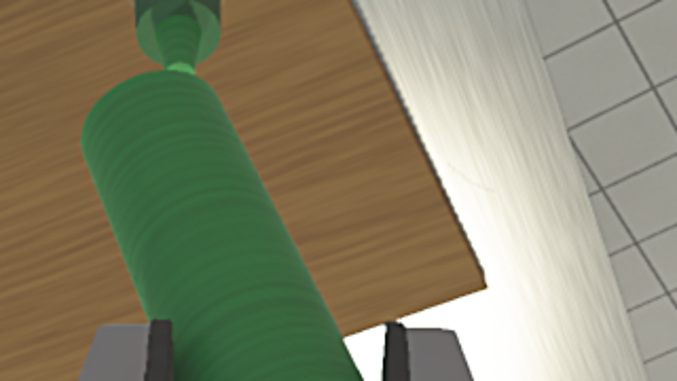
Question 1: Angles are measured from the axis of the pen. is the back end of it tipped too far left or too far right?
right
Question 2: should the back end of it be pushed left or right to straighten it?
left
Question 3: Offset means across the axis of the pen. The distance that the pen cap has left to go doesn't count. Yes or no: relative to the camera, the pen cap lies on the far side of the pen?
No
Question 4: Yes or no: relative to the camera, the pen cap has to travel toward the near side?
No
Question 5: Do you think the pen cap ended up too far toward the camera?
Yes
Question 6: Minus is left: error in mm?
-3.4 mm
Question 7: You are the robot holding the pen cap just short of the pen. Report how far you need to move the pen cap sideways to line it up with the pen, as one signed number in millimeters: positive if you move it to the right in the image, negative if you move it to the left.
+3.4 mm
